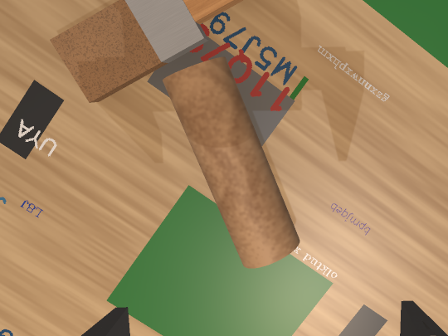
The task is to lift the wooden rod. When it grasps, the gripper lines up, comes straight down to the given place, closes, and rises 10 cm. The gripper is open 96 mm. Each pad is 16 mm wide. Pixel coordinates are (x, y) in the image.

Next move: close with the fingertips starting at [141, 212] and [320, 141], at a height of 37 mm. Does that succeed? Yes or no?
No
